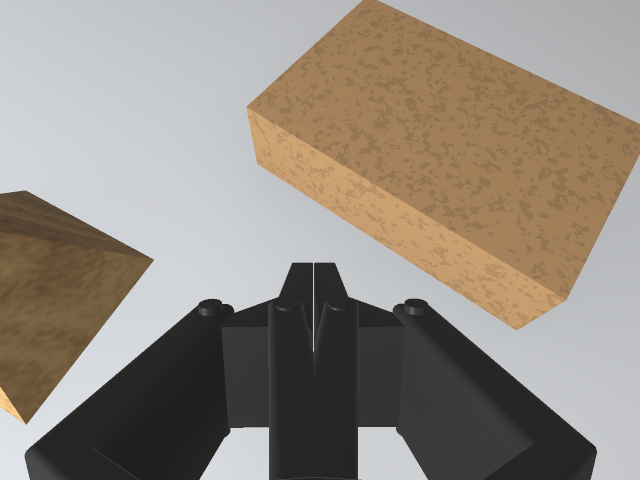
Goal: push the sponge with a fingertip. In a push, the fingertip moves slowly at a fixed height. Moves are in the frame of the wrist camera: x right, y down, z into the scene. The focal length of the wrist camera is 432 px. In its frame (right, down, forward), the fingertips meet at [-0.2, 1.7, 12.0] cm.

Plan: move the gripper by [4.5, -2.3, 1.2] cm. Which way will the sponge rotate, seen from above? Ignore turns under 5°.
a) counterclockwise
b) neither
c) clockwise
a

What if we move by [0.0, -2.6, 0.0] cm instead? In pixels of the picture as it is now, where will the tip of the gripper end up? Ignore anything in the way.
[313, 206]

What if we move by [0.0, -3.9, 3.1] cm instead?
[314, 177]
